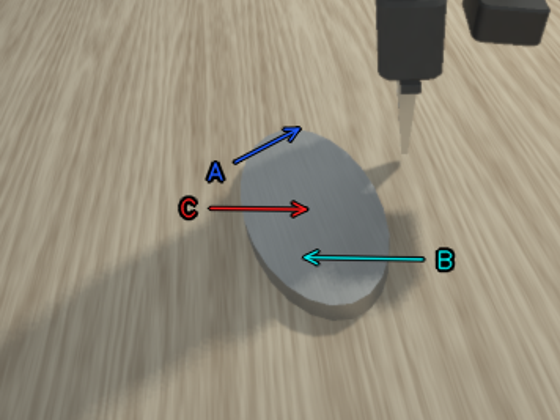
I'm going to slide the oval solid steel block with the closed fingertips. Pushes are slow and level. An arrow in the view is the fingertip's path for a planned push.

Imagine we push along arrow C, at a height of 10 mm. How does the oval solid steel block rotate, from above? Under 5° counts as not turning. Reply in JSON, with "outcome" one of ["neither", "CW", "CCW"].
{"outcome": "neither"}
